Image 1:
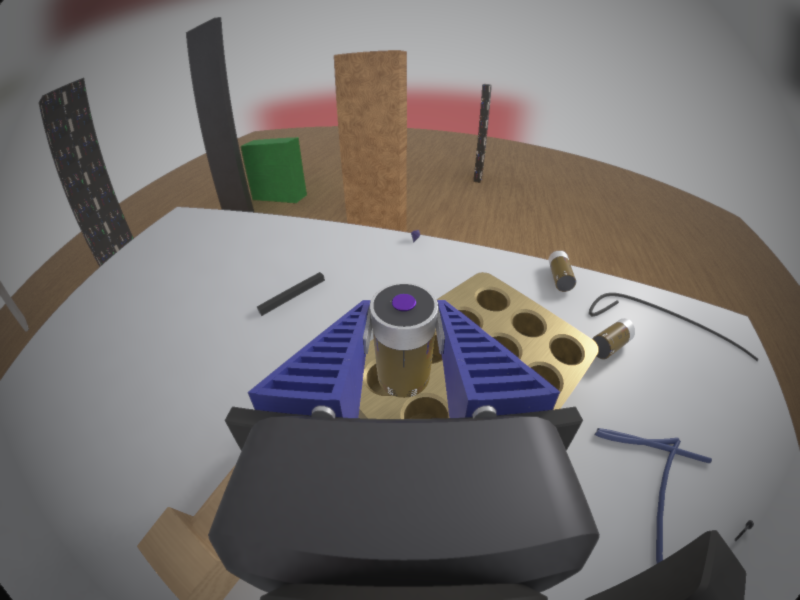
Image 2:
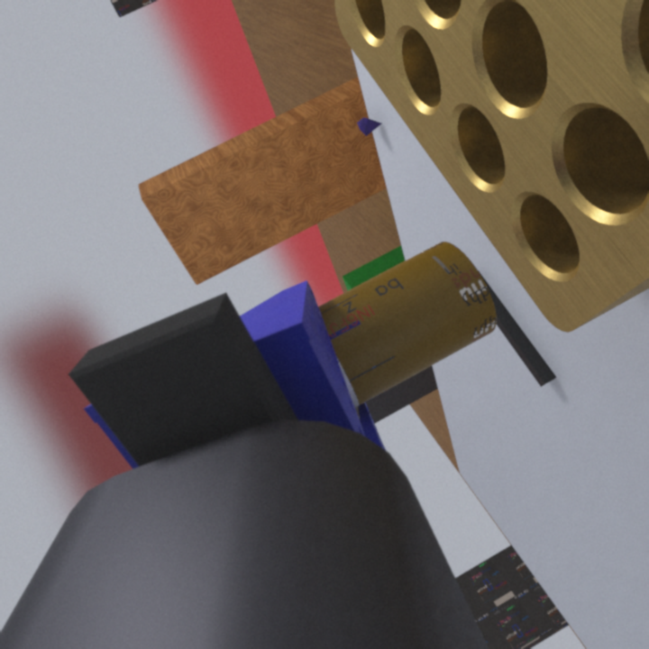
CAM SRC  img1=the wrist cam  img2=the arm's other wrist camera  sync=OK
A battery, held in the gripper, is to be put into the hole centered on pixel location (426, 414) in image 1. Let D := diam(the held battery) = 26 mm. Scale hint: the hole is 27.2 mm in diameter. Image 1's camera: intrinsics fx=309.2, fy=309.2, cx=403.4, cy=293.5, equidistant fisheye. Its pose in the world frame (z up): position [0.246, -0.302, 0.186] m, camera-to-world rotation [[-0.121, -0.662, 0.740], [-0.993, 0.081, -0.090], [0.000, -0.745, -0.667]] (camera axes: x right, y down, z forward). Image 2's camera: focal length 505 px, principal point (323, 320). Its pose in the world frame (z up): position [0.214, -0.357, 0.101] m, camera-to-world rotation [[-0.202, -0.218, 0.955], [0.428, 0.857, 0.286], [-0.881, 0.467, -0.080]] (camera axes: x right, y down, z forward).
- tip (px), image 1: (403, 375)
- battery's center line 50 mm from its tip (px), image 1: (403, 303)
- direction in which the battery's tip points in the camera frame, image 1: [0.00, 0.74, 0.67]
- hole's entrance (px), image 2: (596, 166)
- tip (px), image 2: (465, 287)
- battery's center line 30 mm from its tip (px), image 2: (361, 343)
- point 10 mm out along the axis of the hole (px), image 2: (561, 184)
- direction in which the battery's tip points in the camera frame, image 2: [0.88, -0.47, 0.08]
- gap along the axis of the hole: 40 mm
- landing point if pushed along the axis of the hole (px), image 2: (598, 215)
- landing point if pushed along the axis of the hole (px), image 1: (403, 411)

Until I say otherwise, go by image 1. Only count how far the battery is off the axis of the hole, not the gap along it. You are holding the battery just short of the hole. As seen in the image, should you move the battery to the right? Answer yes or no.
Yes

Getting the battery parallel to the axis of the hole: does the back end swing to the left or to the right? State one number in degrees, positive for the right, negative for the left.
0.0

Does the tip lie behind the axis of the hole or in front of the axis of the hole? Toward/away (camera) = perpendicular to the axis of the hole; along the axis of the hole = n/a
behind

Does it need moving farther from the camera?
No.

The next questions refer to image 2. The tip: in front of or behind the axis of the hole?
behind

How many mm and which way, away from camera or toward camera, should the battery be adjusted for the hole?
8 mm toward the camera.
